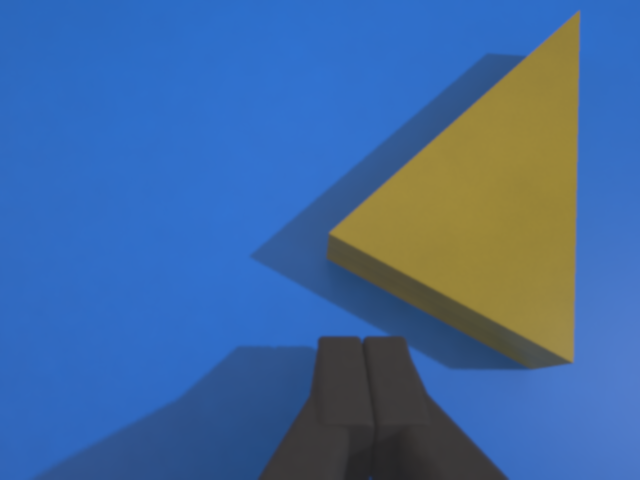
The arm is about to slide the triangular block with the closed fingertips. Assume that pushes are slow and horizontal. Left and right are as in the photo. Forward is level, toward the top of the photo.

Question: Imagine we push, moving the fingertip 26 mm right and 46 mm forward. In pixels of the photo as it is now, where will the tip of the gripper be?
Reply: [443, 199]

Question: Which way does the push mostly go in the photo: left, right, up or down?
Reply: up

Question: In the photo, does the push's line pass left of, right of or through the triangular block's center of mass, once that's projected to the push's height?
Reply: Left of it

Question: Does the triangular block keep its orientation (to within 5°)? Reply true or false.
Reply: false
